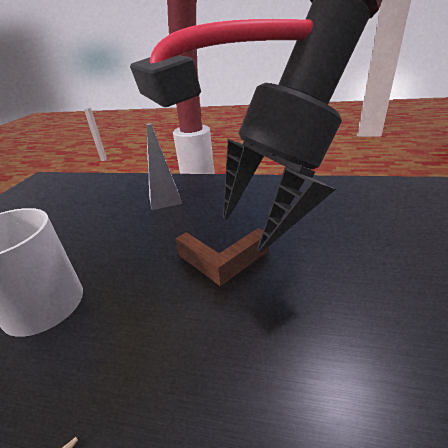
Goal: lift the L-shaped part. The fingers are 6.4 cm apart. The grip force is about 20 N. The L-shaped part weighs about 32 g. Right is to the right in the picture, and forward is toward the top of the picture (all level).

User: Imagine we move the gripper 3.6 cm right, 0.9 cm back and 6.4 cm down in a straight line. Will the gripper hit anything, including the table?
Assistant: Yes.
